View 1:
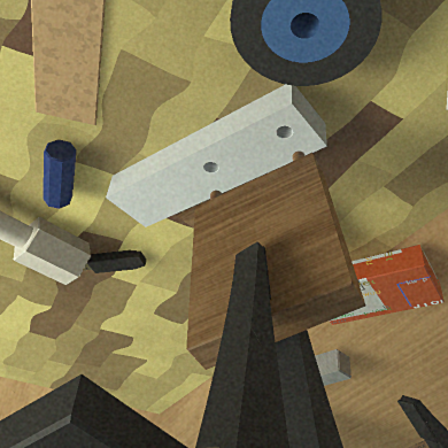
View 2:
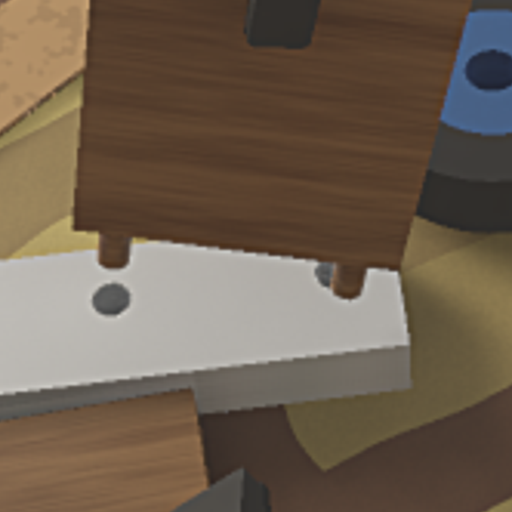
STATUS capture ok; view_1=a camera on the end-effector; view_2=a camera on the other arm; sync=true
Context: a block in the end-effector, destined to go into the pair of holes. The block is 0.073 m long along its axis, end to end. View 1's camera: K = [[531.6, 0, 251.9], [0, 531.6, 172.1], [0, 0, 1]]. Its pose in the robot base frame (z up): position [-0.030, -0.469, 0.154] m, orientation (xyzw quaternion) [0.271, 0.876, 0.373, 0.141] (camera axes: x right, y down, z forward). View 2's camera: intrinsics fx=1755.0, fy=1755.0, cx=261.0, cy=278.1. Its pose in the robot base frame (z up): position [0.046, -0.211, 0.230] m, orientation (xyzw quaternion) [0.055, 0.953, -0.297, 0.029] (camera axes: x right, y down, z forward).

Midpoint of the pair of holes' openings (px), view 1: (246, 150)
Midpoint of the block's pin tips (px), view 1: (256, 175)
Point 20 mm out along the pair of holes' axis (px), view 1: (243, 190)
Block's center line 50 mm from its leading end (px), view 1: (267, 268)
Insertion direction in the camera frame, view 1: [0.04, -0.73, 0.68]
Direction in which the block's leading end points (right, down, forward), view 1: [-0.06, -0.52, 0.85]
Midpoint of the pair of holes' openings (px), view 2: (223, 285)
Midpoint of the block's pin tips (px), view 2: (229, 276)
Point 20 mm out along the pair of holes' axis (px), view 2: (208, 206)
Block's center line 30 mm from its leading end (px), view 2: (256, 118)
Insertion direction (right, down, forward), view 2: [0.09, 0.56, 0.82]
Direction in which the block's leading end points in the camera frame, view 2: [-0.13, 0.70, 0.70]
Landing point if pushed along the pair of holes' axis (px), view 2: (236, 312)
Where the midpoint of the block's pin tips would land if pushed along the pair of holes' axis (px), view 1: (257, 157)

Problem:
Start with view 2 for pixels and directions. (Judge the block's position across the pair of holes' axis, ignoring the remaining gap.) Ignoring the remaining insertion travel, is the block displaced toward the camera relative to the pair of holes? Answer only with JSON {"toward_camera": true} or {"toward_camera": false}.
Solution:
{"toward_camera": true}

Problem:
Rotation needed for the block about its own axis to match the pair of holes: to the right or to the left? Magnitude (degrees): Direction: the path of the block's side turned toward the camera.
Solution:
Right, 8°

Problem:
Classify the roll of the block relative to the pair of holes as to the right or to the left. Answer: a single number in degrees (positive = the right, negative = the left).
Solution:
-8

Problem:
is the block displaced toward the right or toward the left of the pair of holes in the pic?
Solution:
toward the right

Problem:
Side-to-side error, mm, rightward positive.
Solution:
1.2 mm

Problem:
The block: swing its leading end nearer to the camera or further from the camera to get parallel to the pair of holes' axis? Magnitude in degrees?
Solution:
Further, 8°

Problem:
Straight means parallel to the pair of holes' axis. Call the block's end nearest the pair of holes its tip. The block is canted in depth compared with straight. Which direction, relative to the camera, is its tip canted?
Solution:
Toward the camera

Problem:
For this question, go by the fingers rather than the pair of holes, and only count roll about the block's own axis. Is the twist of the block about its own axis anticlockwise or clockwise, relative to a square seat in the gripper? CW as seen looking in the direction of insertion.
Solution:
Clockwise

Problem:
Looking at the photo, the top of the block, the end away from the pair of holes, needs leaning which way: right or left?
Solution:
left

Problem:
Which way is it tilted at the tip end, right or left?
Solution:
left

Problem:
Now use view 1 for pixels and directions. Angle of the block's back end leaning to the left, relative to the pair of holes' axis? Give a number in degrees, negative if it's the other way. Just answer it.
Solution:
-5
